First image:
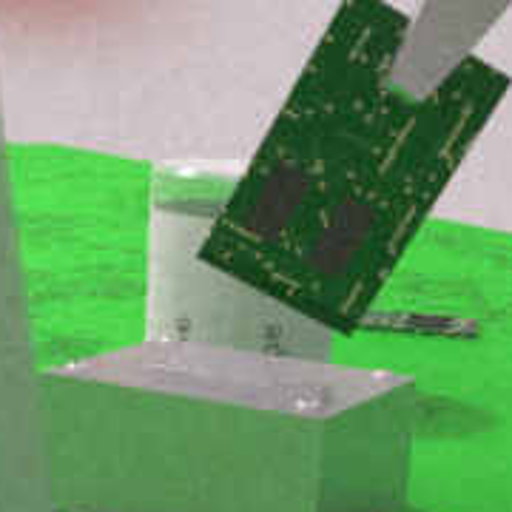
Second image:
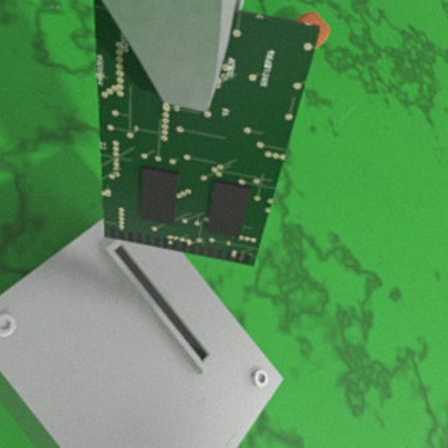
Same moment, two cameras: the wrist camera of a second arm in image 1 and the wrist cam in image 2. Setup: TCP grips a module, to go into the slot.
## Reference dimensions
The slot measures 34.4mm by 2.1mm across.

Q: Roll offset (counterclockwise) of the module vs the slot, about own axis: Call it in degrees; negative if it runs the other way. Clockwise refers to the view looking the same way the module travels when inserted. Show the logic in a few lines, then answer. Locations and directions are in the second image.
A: Across its leading end, its midline runs from (105, 234) to (254, 264)
Matched to the slot, that would run from (125, 209) to (240, 294)
So it's rolled about 29° counterclockwise
Final answer: 29

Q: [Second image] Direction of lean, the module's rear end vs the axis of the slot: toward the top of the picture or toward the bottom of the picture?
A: up

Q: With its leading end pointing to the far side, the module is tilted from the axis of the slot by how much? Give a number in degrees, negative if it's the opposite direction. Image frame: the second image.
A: 8
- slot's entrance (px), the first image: (239, 374)
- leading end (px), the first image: (273, 297)
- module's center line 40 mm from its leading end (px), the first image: (379, 122)
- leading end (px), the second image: (179, 249)
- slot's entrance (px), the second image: (161, 302)
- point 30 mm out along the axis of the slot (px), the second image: (221, 275)
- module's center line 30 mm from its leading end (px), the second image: (190, 151)
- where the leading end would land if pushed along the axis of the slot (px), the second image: (150, 267)
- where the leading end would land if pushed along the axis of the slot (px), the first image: (268, 383)

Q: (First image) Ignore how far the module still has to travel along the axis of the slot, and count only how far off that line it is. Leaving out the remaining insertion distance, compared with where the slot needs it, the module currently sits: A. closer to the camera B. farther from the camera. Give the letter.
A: A

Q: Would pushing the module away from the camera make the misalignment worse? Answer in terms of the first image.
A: No

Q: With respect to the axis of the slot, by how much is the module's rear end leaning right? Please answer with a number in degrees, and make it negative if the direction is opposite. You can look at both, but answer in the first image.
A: 26

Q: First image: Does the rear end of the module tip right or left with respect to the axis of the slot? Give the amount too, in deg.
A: right, 26°
